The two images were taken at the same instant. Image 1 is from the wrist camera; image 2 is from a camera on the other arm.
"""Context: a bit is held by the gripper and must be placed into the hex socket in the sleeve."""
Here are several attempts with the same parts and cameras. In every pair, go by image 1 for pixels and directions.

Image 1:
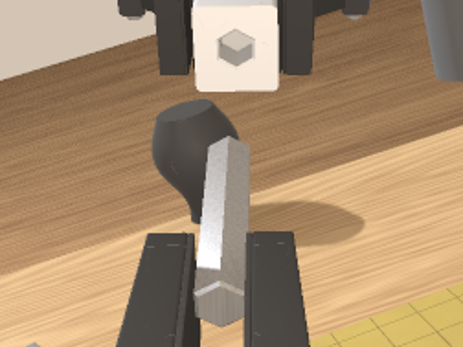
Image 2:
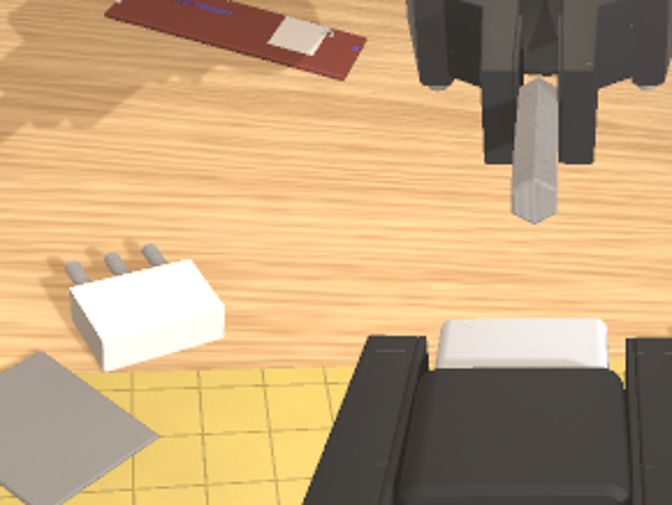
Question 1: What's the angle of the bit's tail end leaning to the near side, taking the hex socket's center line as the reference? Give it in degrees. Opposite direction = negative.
0
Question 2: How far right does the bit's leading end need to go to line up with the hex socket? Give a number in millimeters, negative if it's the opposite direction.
0.0
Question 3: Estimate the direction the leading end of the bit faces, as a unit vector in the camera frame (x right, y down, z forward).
[-0.02, -0.54, 0.84]

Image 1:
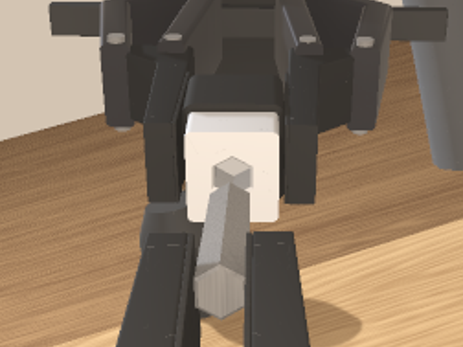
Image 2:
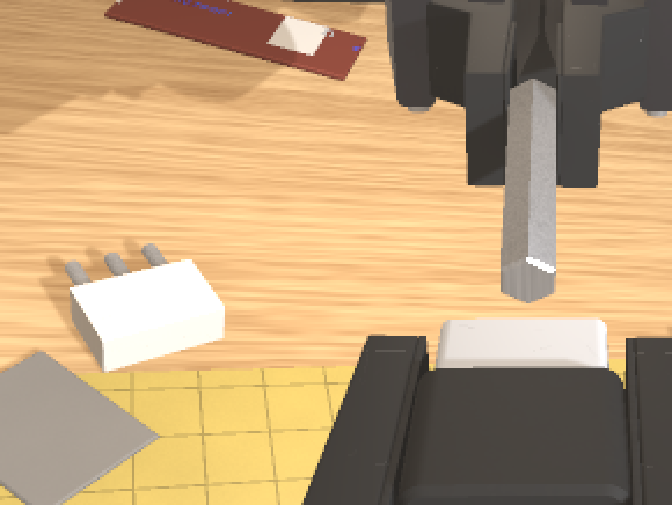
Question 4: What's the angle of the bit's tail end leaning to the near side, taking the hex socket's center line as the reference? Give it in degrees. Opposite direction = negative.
11
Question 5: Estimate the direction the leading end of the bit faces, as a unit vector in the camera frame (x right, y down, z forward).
[-0.02, -0.30, 0.95]

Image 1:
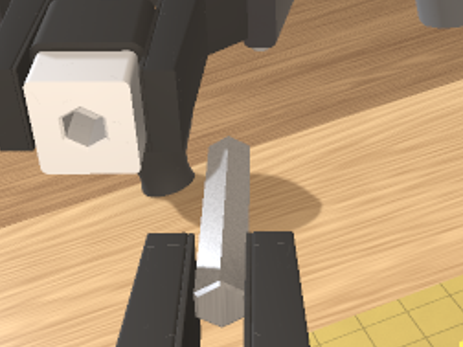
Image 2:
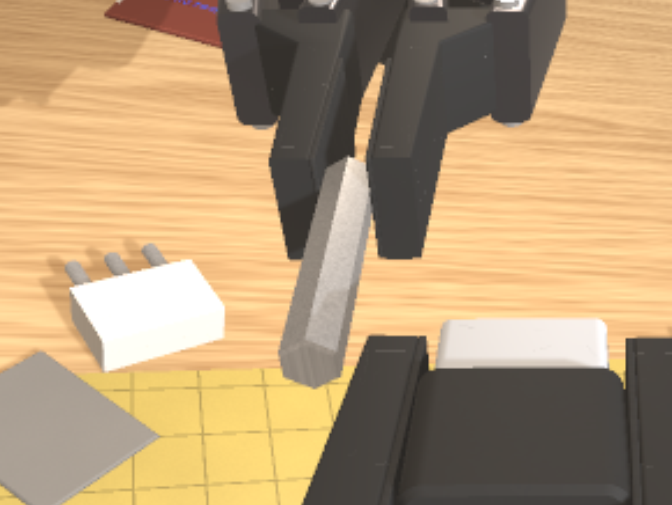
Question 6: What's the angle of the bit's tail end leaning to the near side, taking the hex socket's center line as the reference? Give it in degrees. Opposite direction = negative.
7
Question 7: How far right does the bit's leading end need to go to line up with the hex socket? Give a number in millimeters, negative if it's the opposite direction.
-28.1
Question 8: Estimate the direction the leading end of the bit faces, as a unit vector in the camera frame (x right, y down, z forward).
[-0.02, -0.54, 0.84]
